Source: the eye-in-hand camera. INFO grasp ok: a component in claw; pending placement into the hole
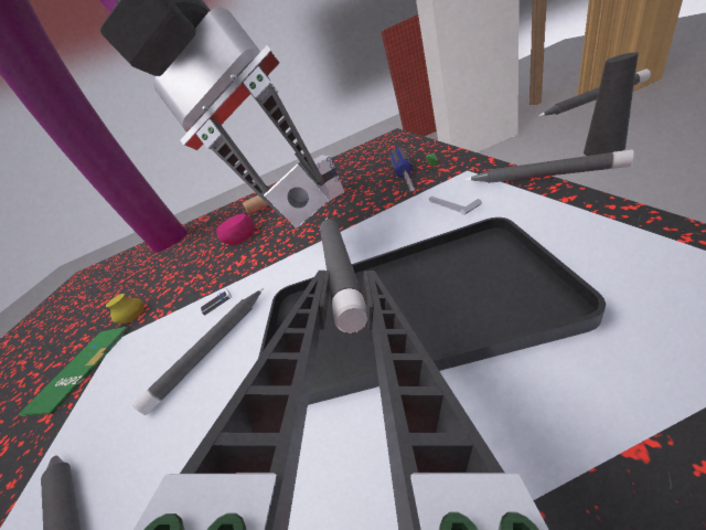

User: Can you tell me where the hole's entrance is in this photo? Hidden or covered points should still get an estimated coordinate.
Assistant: (297, 197)
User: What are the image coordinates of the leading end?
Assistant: (326, 219)
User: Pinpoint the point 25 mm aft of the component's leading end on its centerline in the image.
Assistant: (329, 229)
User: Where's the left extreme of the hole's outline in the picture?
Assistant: (287, 197)
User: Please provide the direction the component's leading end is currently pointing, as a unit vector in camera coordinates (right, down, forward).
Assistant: [-0.16, -0.45, 0.88]
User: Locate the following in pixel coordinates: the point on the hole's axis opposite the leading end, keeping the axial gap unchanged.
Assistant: (296, 200)
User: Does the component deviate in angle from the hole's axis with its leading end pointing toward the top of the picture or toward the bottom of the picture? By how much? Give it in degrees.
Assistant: 1 degree up
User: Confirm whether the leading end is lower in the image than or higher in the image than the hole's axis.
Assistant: Lower
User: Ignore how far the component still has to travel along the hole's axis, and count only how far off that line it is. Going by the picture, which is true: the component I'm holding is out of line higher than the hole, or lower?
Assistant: lower
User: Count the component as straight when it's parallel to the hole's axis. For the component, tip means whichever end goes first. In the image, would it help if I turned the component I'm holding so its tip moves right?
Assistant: Yes
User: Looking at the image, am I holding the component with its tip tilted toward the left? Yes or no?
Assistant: Yes
